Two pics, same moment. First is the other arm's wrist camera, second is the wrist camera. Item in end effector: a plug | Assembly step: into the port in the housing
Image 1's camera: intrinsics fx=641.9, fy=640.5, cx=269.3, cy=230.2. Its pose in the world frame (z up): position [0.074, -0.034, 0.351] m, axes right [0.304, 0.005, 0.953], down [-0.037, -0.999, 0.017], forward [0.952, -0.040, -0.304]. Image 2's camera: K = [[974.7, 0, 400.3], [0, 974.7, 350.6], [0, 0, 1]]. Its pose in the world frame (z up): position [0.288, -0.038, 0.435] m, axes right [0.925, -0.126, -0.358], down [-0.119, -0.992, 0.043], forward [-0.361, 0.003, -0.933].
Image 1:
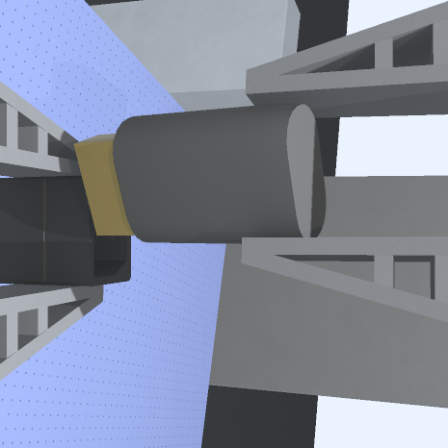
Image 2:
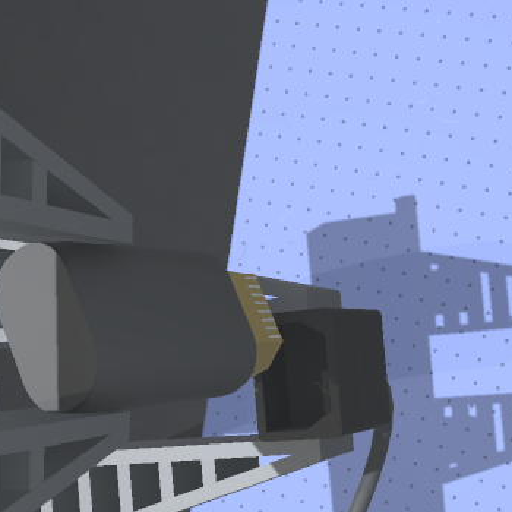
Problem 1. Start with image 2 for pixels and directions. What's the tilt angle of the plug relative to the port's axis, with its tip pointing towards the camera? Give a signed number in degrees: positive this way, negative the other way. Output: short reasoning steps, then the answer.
If it were straight, the plug would be seen about 30° from end-on
It's seen about 38° from end-on
Its tail end leans 38 - 30 = 8° further from the camera, so its tip points nearer to the camera
So: 8
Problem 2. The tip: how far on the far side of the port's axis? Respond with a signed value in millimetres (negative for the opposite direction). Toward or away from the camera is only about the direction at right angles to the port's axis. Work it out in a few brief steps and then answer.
Image 2: tip at [244, 323], port at [294, 375]
Image 1: tip at [104, 181], port at [111, 230]
Let g be the gap along the axis, d the offset away from image 2's camera, and s the offset downward in image 2
s ≈ -10.4 mm
In image 2 it looks 8.3 mm out along the axis: 0.46 g + 0.89 d + 0.05 s = 8.3
In image 1 it looks -1.5 mm out along the axis: 0.85 g - 0.52 d - 0.02 s = -1.5
Solving: g = 3.1 mm, d = 8.3 mm
So: 8.3
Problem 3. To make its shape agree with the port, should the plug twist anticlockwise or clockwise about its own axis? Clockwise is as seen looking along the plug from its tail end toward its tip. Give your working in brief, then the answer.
Across its tip, its midline runs from [225, 276] to [264, 370]
Matched to the port, that would run from [239, 270] to [249, 375]
So it's rolled about 21° anticlockwise
So: Clockwise
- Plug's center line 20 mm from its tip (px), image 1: [182, 178]
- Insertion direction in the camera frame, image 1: [-0.95, 0.00, 0.30]
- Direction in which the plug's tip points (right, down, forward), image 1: [-0.91, 0.00, 0.42]
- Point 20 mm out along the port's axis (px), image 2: [240, 381]
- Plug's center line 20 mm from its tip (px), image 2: [172, 324]
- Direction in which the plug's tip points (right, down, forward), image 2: [0.48, -0.04, 0.88]
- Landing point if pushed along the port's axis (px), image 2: [252, 323]
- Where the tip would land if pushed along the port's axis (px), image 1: [91, 181]
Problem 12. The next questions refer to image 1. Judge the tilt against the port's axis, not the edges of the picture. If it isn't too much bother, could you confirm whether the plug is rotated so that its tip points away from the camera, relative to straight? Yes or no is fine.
Yes
